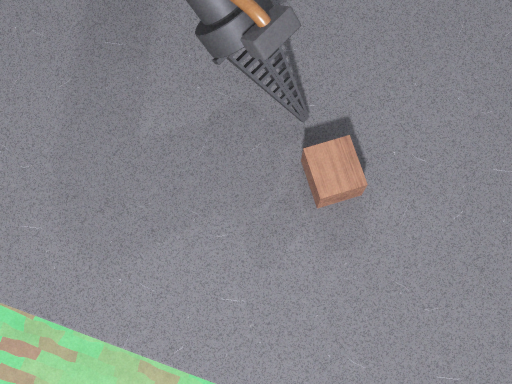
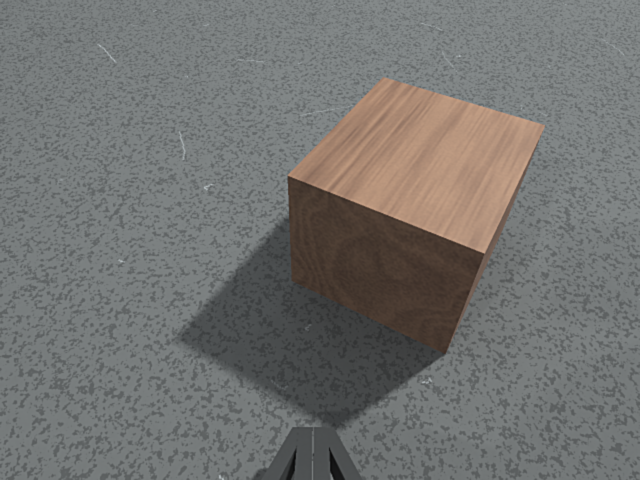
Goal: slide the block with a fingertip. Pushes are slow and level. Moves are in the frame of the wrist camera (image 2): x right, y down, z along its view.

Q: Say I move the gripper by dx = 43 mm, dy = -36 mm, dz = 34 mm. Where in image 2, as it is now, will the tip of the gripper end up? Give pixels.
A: (456, 273)

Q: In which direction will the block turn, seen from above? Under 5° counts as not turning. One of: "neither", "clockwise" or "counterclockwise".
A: counterclockwise

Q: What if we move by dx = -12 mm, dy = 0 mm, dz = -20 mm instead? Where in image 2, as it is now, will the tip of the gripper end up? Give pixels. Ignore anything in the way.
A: (248, 475)

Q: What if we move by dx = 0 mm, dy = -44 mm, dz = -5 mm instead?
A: (312, 251)
